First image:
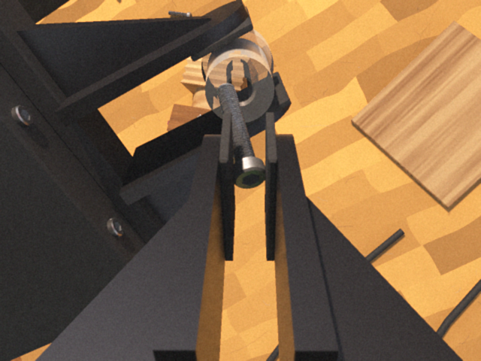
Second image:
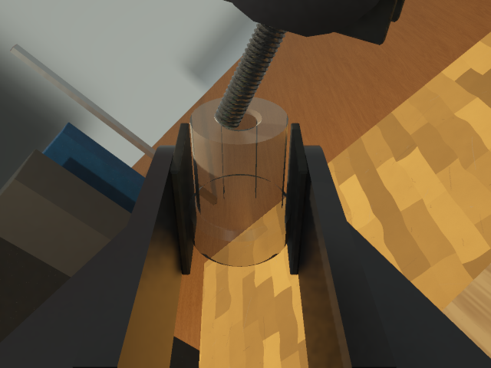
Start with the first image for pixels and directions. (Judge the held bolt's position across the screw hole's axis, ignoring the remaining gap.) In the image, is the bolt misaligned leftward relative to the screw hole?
Yes

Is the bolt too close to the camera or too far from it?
Too close

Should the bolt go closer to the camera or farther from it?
Farther

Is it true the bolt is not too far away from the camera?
Yes

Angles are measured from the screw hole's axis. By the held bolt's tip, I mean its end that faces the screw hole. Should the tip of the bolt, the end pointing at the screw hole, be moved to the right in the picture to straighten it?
Yes

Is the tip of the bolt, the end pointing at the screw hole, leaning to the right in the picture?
No

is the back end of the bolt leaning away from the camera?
yes
